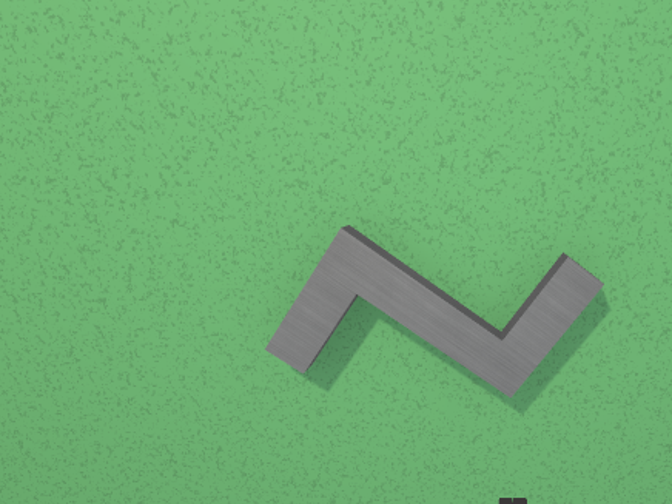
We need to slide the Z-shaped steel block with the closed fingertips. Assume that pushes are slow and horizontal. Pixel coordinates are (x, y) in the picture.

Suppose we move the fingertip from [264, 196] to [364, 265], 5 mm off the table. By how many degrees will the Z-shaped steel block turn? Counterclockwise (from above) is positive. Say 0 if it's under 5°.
0
